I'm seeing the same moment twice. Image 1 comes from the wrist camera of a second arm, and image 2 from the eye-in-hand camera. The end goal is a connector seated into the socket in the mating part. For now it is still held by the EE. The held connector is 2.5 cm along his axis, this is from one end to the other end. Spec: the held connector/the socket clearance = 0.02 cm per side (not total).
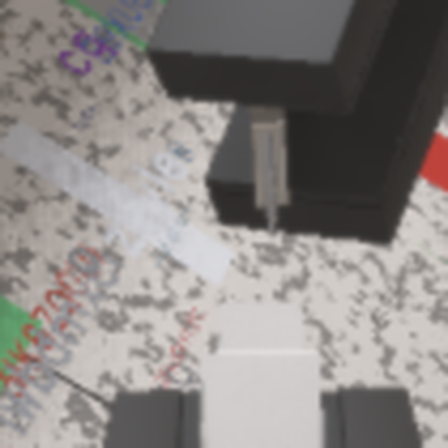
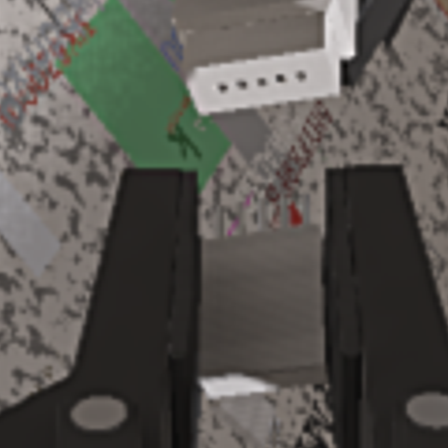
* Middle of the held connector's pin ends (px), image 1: (271,205)
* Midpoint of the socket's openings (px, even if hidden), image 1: (260,362)
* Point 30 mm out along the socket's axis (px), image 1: (258,158)
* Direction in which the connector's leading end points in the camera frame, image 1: [0.01, 0.79, -0.61]
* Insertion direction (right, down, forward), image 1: [-0.01, 0.76, -0.66]
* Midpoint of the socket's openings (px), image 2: (260,82)
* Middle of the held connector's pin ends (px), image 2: (262,201)
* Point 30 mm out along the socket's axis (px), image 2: (245,272)
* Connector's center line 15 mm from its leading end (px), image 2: (264,306)
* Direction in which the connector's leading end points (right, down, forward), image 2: [0.02, -0.73, 0.68]
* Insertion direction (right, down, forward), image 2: [0.08, -0.73, 0.68]
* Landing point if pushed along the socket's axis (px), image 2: (271,72)
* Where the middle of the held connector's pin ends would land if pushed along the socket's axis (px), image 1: (273,350)
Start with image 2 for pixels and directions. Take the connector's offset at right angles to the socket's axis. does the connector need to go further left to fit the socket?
yes
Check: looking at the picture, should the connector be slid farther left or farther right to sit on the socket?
Farther left
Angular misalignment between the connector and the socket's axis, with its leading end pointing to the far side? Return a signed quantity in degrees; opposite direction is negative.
0
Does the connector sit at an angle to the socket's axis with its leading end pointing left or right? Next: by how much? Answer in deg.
Left, 4°
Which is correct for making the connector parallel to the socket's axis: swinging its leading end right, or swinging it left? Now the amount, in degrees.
Right, 4°
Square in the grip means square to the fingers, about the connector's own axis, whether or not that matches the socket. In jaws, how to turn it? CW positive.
+12°
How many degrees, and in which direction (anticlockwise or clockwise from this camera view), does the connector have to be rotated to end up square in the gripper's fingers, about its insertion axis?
12°, clockwise
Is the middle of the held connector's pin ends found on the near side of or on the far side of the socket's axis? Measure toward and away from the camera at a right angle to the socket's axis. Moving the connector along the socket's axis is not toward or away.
Near side
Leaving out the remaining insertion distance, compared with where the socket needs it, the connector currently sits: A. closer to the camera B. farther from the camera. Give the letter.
A
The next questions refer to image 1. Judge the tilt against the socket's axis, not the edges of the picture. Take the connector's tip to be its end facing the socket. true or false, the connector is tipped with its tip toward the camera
false
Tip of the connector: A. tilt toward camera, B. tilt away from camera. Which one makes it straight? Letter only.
A
